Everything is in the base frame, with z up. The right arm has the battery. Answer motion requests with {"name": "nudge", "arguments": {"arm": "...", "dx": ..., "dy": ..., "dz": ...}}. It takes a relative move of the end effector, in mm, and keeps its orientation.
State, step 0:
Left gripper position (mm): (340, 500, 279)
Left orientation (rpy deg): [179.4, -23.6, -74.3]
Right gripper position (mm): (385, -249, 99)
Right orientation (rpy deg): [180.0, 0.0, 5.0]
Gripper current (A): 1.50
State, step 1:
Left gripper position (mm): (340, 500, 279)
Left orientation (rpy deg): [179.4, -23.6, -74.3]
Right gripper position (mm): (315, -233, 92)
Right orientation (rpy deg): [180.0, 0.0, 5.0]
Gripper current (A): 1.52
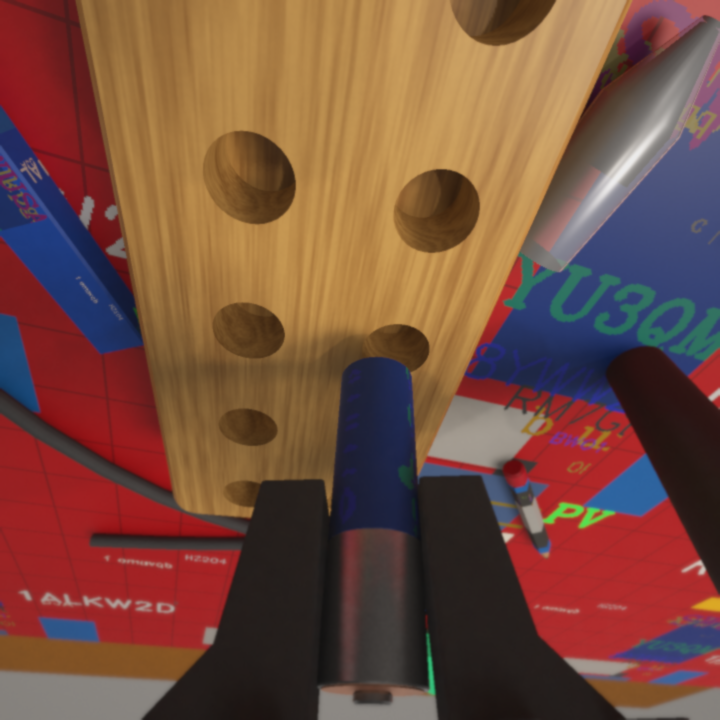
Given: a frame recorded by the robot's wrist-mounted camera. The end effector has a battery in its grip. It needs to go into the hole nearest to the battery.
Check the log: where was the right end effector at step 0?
(385, -249, 99)
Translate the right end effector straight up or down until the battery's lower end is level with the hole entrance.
{"name": "nudge", "arguments": {"arm": "right", "dx": 0, "dy": 0, "dz": -8}}
